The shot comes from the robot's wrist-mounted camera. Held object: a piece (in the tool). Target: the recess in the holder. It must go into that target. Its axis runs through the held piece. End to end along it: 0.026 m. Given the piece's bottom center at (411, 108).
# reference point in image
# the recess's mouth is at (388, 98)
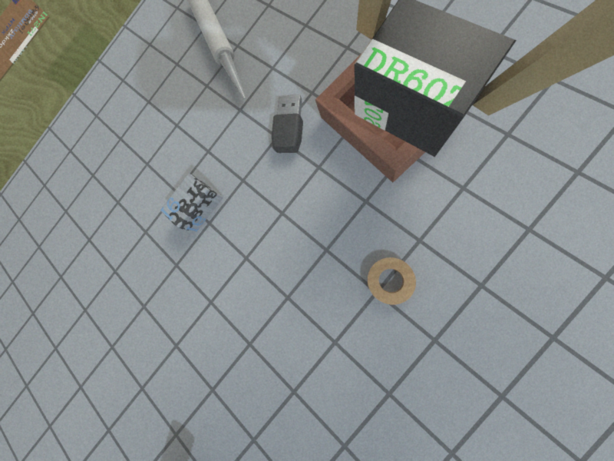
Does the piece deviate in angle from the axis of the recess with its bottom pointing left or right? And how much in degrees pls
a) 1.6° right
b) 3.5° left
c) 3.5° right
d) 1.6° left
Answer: b
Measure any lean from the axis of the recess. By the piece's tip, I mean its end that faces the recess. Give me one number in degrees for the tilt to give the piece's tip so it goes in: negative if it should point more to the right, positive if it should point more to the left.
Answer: -3.5°
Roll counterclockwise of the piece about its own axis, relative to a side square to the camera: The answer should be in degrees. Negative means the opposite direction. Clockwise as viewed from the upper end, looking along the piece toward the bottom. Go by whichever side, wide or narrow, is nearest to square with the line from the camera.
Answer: -14.5
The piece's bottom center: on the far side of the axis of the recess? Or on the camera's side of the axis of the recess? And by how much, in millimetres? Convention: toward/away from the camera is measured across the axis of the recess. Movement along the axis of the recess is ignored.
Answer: camera's side, 16.1 mm
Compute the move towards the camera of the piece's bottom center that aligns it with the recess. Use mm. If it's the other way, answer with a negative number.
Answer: -16.1
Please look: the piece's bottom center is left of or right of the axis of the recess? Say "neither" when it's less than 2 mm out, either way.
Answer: right
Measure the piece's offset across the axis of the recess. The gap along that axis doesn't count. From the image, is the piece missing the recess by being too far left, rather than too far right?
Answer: No
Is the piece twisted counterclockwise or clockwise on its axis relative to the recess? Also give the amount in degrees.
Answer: counterclockwise, 12.8°
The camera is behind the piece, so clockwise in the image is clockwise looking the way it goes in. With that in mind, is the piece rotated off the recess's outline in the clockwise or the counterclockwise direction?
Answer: It's rotated off in the counterclockwise direction.
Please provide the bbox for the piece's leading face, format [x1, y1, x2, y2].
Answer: [356, 64, 470, 155]
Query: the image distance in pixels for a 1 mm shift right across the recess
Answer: 2.3
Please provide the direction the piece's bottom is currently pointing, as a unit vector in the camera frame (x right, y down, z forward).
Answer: [0.18, 0.13, 0.98]
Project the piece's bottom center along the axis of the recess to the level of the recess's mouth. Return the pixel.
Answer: (405, 133)
